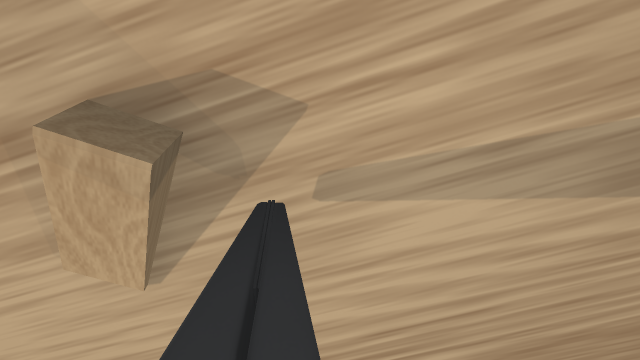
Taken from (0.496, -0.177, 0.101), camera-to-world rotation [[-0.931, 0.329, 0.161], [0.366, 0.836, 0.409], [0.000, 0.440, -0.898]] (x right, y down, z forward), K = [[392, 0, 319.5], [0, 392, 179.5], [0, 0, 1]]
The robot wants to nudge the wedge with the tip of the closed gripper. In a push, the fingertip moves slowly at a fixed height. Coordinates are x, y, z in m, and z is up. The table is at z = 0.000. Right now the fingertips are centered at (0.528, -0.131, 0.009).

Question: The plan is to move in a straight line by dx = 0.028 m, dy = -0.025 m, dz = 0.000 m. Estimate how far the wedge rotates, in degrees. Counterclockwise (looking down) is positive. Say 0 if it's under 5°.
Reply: 21

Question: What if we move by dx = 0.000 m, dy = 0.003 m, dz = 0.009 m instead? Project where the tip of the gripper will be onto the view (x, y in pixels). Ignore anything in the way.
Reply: (273, 241)
